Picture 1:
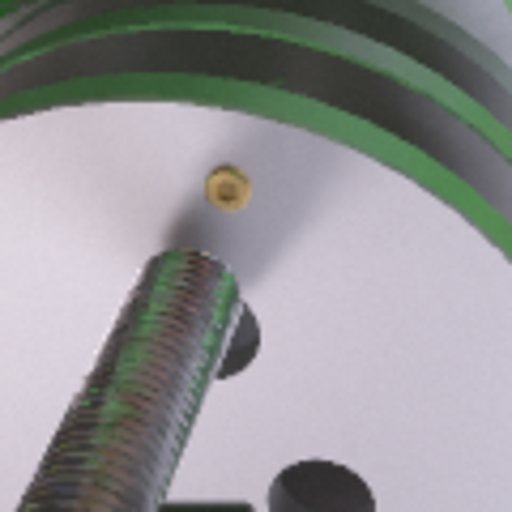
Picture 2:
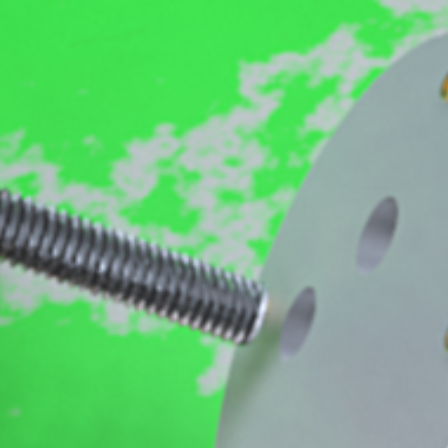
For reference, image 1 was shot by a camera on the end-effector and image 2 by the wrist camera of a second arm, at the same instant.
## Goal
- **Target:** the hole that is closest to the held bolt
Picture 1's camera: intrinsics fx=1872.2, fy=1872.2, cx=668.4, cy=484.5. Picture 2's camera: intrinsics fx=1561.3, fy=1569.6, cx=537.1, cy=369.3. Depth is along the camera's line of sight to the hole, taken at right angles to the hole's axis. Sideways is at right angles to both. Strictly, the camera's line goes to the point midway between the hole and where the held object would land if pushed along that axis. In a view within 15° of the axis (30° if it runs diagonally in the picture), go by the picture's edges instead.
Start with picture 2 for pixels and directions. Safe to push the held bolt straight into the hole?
Not yet. Move the held bolt 1 mm toward the top of the picture and 6 mm to the near side. Then guide it straight in.
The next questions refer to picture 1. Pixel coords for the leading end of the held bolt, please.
(189, 293)
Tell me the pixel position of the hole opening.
(202, 331)
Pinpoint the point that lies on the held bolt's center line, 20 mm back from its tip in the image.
(137, 406)
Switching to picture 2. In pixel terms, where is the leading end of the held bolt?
(253, 316)
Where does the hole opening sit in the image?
(297, 323)
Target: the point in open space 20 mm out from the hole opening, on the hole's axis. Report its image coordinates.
(166, 275)
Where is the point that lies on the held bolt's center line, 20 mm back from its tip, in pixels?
(122, 268)
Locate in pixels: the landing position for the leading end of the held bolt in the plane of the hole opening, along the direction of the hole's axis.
(280, 325)
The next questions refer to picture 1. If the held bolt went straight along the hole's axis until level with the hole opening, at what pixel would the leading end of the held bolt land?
(199, 272)
